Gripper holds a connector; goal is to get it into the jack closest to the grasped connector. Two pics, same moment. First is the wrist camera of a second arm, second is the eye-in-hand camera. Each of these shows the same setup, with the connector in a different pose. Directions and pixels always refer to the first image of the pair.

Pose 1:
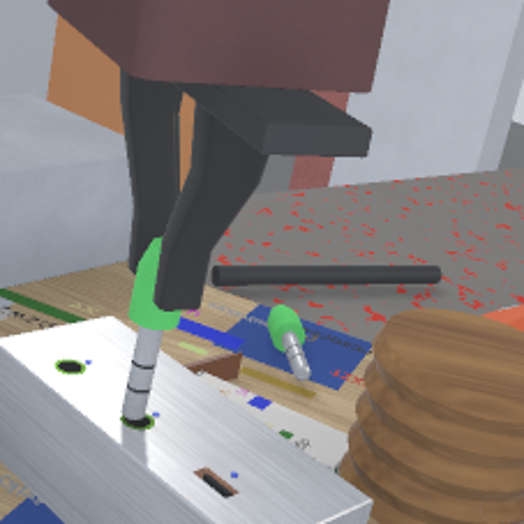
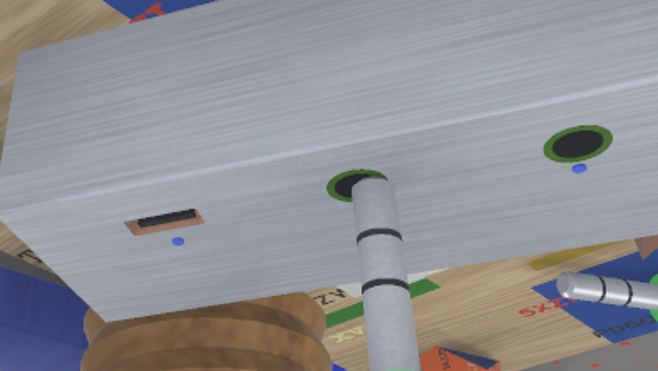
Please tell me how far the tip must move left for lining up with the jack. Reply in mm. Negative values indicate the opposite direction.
-1.6
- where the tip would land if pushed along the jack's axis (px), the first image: [132, 416]
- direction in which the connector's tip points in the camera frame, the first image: [-0.22, 0.90, 0.37]
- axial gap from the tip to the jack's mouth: 0.3 mm

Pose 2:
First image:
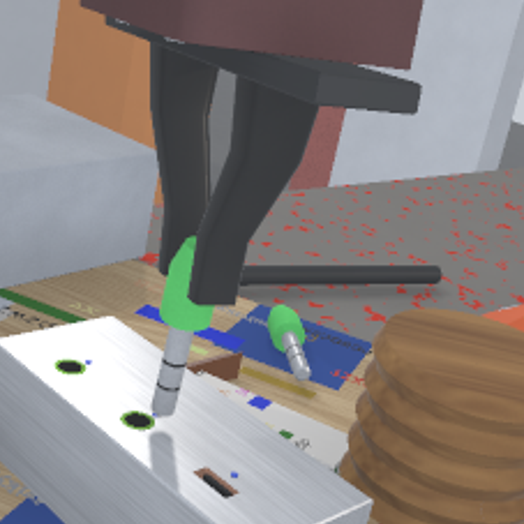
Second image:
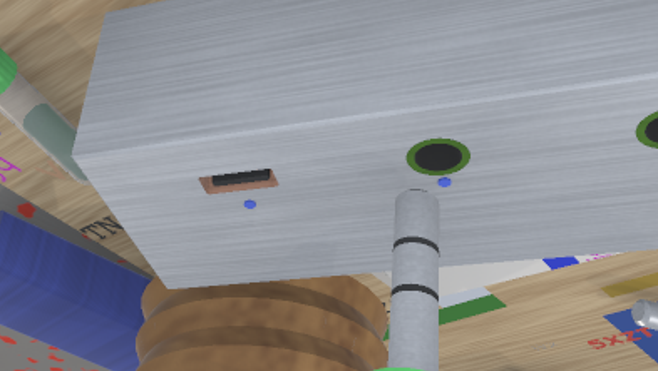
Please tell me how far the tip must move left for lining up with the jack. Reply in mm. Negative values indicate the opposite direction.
5.9
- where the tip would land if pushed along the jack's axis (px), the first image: [159, 424]
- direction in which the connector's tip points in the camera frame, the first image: [-0.23, 0.87, 0.43]
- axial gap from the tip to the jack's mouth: 3.9 mm
